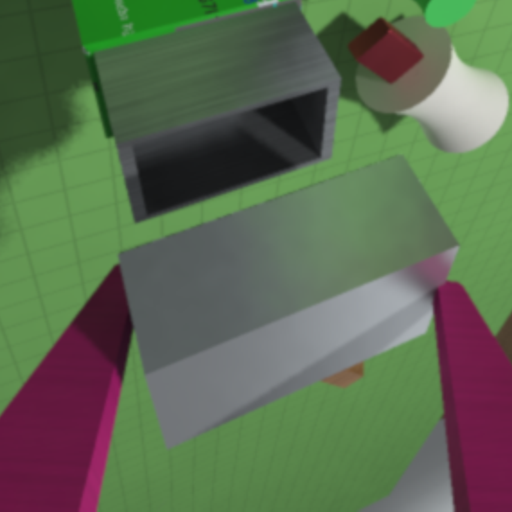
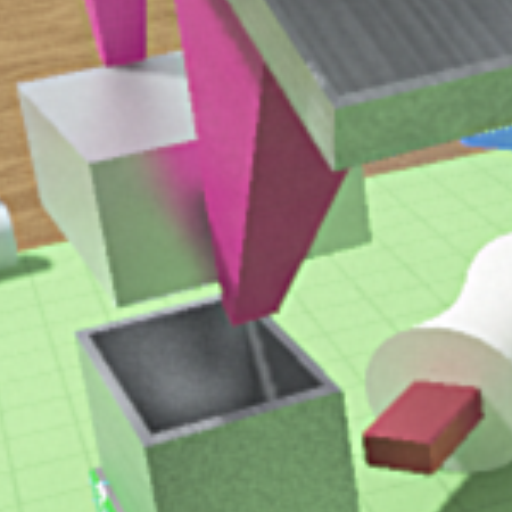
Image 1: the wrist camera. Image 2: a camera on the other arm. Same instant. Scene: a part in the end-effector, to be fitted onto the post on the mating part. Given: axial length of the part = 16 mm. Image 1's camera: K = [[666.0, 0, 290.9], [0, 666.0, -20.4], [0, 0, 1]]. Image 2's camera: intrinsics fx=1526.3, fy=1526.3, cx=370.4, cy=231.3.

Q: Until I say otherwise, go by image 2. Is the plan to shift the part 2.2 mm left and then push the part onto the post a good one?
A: Yes. It's already straight, so go ahead.
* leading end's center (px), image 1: (268, 248)
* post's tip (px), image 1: (236, 152)
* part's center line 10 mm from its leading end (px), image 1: (292, 308)
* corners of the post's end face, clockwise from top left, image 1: (115, 144), (341, 77), (331, 158), (134, 224)
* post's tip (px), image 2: (198, 358)
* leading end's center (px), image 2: (193, 223)
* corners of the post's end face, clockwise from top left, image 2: (73, 331), (242, 287), (343, 389), (144, 447)
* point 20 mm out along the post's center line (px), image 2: (172, 207)
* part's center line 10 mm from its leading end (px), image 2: (180, 143)
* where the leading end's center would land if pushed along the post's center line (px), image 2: (216, 355)
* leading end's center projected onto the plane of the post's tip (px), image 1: (233, 160)
